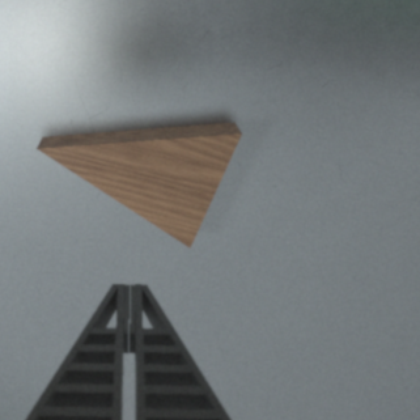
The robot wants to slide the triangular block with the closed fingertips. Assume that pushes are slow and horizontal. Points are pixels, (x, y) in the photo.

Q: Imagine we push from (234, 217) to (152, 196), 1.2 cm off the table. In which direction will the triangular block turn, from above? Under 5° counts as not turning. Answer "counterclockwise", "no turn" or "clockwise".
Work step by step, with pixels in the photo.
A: In the photo, it goes mostly left.
The center of mass is at (156, 173).
The push's line passes below the center of mass.
Pushing left, below the center of mass, turns it clockwise.
Answer: clockwise
